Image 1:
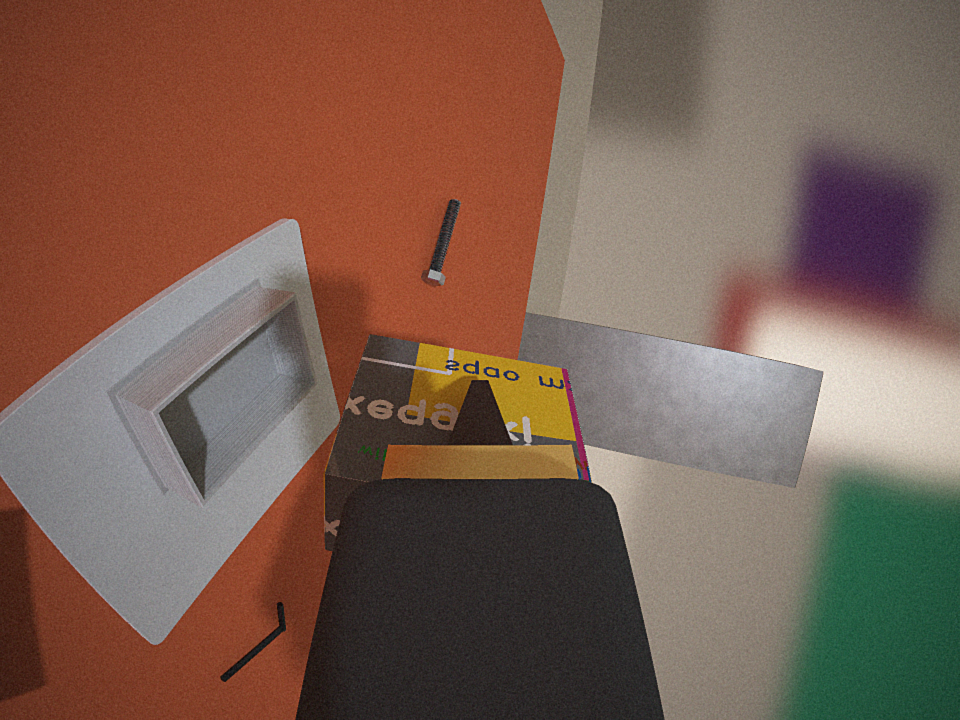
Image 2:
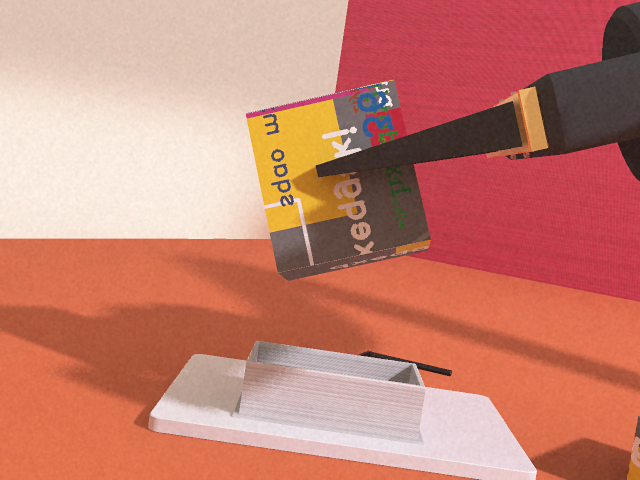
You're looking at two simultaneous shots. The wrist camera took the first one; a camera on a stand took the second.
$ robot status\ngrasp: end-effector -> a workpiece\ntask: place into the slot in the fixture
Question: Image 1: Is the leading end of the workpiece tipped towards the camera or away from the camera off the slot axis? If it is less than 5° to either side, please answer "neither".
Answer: towards

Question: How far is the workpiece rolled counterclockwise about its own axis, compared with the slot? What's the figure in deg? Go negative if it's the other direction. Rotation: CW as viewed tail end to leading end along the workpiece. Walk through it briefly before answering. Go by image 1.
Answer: Across its leading end, its midline runs from [345, 470] to [349, 392]
Matched to the slot, that would run from [345, 468] to [348, 394]
So it's rolled about 4° clockwise
Answer: -4

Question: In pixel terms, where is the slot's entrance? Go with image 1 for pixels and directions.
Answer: [248, 395]

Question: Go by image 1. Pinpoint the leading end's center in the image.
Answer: [346, 434]

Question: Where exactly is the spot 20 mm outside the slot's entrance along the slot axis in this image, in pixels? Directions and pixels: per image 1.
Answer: [296, 411]

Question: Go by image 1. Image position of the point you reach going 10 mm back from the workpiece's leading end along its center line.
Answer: [382, 440]

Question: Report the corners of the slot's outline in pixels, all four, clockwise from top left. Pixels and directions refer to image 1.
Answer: [158, 413], [294, 299], [314, 383], [204, 500]

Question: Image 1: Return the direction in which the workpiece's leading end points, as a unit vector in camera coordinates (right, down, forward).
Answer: [-0.98, -0.17, -0.11]

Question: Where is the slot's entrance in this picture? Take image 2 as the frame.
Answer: [335, 362]

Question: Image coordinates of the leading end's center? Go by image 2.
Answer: [355, 261]

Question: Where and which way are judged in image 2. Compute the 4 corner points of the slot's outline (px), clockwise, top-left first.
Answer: [259, 341], [412, 364], [420, 385], [251, 360]

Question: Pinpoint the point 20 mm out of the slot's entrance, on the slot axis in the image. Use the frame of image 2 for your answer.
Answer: [343, 310]

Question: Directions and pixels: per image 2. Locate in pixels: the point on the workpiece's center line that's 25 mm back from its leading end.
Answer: [342, 197]

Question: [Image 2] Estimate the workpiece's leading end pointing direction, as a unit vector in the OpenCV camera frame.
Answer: [0.20, 0.97, -0.15]

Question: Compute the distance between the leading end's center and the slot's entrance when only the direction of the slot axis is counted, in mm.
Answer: 38.8

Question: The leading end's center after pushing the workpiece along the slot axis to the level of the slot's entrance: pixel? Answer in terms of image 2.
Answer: [340, 362]

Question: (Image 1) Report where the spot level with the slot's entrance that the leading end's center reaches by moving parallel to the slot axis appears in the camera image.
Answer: [245, 401]

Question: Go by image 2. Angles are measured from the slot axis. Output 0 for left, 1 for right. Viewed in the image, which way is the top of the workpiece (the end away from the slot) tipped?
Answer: 0

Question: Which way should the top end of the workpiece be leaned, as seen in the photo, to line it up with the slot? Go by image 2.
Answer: Right

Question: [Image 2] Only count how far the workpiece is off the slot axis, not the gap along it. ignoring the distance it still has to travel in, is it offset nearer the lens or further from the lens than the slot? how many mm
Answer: further from the lens, 0.8 mm

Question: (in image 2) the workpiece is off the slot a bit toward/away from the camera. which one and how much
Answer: away, 0.8 mm
